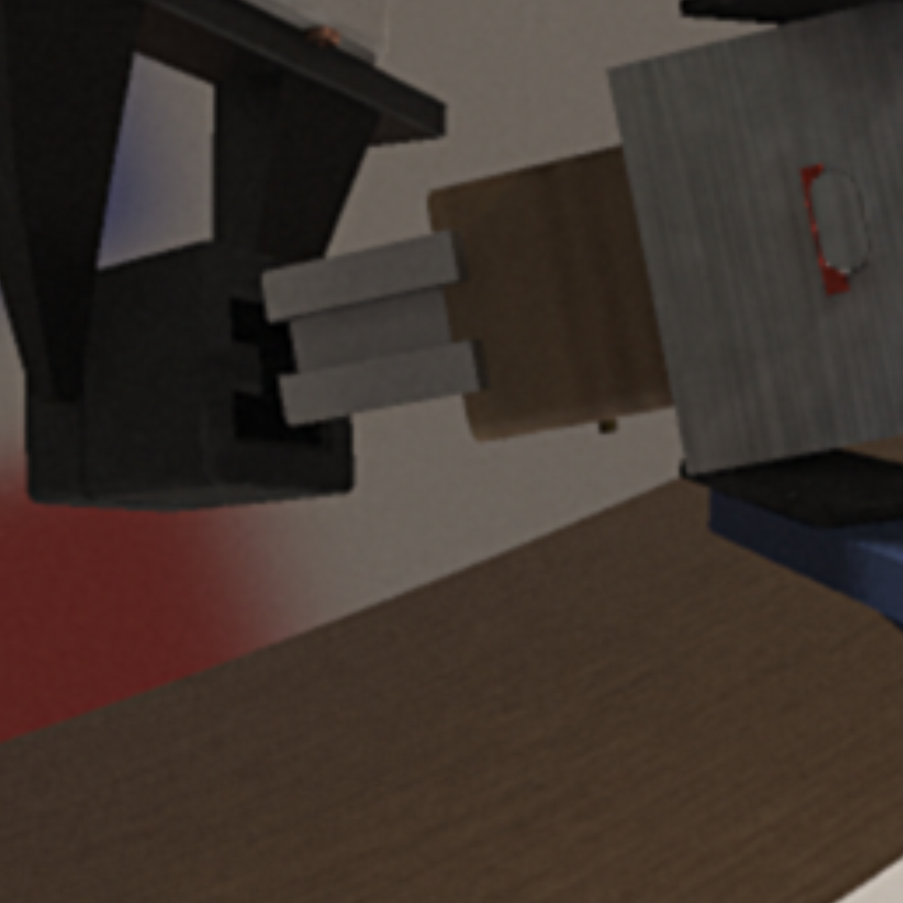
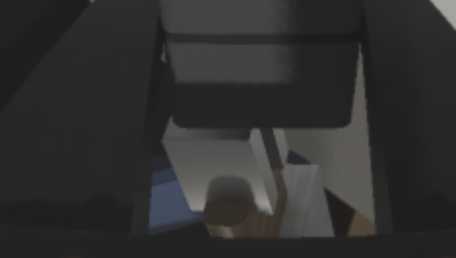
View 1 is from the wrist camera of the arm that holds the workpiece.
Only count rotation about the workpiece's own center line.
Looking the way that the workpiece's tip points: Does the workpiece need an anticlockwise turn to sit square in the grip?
yes
